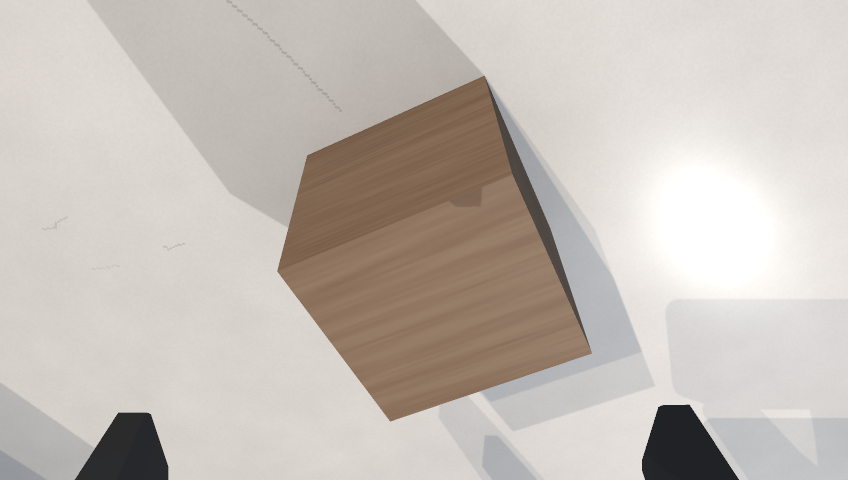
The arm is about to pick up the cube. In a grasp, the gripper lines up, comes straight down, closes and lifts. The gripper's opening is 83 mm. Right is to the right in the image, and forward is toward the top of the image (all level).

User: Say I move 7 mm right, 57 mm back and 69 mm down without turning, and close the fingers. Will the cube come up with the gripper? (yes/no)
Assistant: no

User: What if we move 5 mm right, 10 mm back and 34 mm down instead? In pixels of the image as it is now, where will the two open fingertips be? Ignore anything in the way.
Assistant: [241, 343] and [618, 339]

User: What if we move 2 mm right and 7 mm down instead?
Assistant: [182, 407] and [646, 401]

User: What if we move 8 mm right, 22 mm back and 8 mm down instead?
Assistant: [240, 477] and [657, 471]
